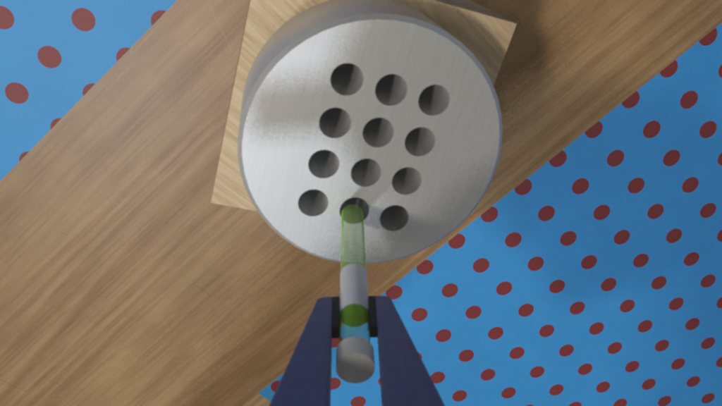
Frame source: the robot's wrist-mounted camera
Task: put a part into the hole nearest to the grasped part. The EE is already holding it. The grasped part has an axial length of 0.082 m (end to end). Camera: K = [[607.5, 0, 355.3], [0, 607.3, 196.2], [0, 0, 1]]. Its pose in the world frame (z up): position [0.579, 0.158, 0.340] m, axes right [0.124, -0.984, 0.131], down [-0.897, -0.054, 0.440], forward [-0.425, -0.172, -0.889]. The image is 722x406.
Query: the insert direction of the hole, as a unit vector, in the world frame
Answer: [0.00, 0.00, -1.00]
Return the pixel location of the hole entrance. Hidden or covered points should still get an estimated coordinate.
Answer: (354, 210)
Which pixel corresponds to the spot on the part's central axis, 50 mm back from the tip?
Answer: (353, 292)
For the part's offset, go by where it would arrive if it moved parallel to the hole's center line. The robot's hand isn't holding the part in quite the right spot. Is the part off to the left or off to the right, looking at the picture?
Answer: It's off to the left.
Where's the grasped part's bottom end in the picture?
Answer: (352, 213)
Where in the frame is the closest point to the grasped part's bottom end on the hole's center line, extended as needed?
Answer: (355, 212)
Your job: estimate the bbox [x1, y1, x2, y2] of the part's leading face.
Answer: [342, 204, 362, 221]
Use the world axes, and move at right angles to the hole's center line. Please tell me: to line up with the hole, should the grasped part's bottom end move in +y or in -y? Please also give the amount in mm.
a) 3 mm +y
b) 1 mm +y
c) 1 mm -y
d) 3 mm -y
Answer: c
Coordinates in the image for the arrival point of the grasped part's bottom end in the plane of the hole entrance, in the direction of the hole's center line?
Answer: (351, 211)
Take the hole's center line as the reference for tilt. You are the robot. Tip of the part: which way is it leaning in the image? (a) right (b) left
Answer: a
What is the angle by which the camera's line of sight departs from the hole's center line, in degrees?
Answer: 28.5°
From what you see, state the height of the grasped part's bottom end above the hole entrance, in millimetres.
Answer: 2 mm
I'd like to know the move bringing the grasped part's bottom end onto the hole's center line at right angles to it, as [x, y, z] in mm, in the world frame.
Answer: [0.3, -1.0, 0.0]
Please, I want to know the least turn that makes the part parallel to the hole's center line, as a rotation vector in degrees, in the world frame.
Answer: [7, 1, 0]
